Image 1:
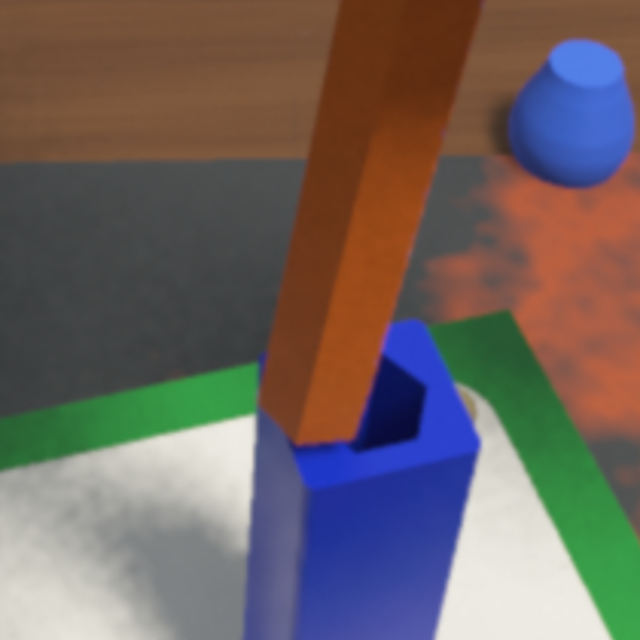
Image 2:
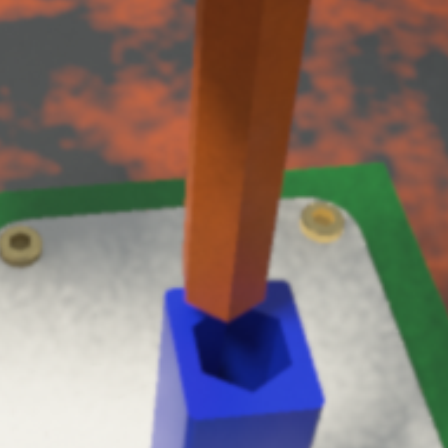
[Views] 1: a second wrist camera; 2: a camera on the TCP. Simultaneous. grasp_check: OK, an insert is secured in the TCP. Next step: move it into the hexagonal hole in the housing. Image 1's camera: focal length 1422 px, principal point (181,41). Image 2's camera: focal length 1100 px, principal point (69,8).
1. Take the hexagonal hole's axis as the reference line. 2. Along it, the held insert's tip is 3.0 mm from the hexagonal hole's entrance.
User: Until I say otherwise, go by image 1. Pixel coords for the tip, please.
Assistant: (313,398)
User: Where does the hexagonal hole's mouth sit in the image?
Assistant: (367,399)
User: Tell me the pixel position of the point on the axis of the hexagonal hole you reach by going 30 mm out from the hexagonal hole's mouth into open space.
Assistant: (413,65)
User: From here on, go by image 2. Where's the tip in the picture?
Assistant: (222,281)
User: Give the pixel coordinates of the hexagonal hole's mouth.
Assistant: (241,345)
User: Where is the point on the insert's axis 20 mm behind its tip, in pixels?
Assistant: (238,131)
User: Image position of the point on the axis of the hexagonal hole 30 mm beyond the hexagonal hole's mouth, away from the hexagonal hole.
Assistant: (287,85)
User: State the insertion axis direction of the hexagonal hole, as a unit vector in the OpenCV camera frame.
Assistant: [0.00, 0.76, 0.64]
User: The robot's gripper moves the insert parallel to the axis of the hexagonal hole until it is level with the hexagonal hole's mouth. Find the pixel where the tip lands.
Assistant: (219,302)
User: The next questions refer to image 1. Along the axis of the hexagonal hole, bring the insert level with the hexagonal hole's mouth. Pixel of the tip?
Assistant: (310,425)
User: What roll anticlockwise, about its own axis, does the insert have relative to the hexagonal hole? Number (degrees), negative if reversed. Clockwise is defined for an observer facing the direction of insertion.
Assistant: -5.7
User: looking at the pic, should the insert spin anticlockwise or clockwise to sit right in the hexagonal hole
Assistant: anticlockwise
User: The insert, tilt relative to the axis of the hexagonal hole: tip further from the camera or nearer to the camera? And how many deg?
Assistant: 0.8° further
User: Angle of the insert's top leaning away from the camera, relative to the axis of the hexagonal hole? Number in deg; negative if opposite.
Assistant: -0.8
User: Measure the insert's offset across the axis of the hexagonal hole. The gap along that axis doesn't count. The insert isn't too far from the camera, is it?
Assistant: No, it isn't.
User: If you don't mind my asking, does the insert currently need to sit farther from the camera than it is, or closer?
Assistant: farther
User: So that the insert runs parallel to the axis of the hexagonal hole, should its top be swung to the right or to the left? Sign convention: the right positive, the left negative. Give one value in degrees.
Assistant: -5.0
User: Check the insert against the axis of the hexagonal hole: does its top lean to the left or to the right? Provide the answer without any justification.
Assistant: Right
